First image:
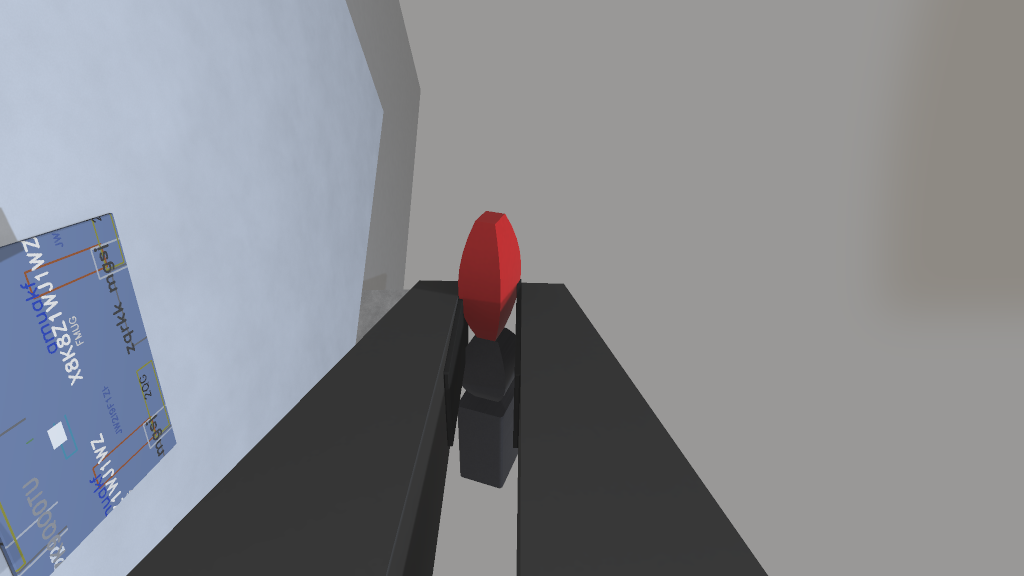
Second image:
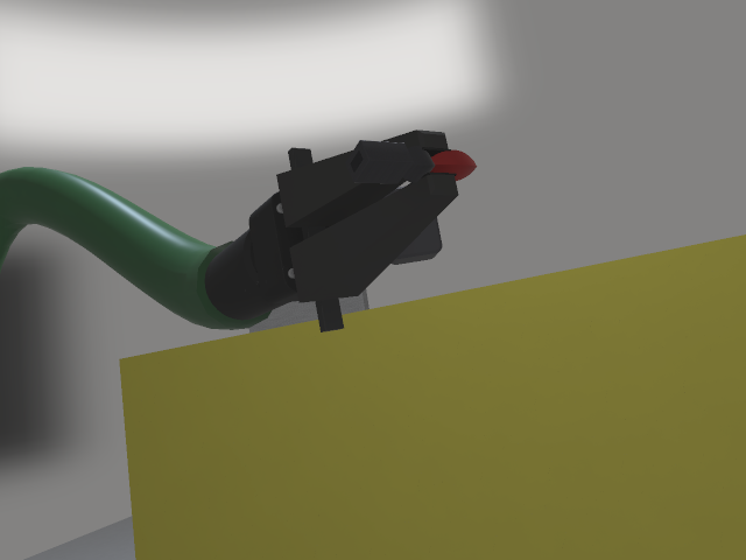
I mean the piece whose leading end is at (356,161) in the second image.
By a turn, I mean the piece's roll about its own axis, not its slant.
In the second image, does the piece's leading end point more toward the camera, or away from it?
toward
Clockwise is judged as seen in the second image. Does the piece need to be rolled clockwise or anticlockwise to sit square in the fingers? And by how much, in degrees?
clockwise, 19 degrees
